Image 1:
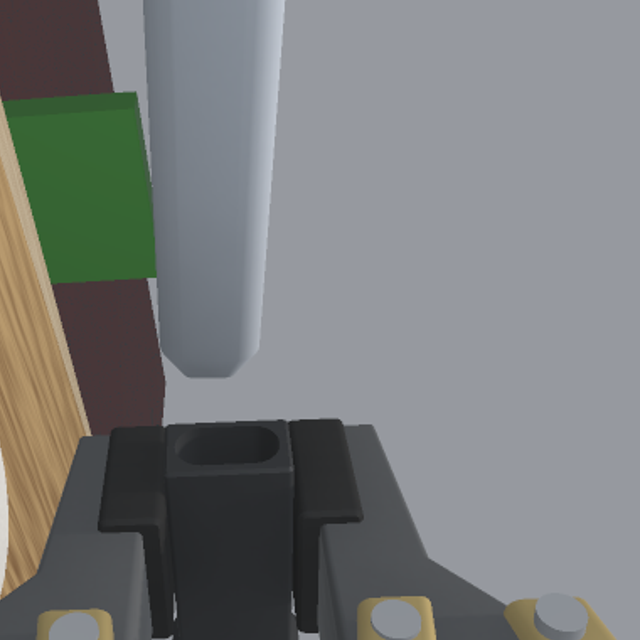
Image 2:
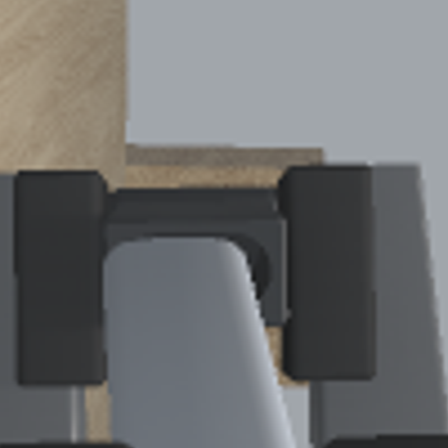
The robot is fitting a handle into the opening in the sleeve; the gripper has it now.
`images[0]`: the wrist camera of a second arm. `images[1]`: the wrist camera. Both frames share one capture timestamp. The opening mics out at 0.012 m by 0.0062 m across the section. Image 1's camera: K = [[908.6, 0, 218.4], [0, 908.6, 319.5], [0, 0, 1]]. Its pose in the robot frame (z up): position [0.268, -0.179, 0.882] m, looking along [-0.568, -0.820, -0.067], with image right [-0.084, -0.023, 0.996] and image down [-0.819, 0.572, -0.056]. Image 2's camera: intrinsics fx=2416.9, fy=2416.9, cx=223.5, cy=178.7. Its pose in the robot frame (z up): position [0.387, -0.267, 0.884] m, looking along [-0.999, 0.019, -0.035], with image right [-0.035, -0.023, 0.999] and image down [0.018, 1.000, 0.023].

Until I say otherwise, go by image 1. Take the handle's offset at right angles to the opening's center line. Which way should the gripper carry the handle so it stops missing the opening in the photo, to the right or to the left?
It should carry it to the right.
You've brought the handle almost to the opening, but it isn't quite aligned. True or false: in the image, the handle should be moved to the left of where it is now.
False
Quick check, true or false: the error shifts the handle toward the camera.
False
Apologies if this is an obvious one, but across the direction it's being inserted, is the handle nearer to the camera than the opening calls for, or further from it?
further
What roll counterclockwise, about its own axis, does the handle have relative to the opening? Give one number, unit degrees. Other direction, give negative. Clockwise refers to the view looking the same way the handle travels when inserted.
0.2
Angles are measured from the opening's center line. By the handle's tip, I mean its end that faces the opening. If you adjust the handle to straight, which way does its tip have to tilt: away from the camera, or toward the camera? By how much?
Toward the camera, 13.0 degrees
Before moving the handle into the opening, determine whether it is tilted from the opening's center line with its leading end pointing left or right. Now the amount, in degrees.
2.5 degrees left
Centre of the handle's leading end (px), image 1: (209, 367)
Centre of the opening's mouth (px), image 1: (227, 445)
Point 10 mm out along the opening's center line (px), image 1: (224, 376)
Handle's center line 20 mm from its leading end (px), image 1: (211, 231)
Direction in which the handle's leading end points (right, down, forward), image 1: [-0.02, 0.67, 0.74]
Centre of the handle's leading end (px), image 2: (172, 256)
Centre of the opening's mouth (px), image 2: (194, 272)
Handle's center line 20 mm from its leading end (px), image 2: (185, 338)
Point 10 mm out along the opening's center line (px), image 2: (194, 280)
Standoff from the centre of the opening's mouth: 0.0098 m
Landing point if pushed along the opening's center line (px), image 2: (173, 250)
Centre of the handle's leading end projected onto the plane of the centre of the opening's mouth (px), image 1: (213, 435)
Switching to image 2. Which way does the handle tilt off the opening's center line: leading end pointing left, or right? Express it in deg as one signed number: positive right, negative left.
-2.9
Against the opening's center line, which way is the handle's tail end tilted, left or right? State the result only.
Right
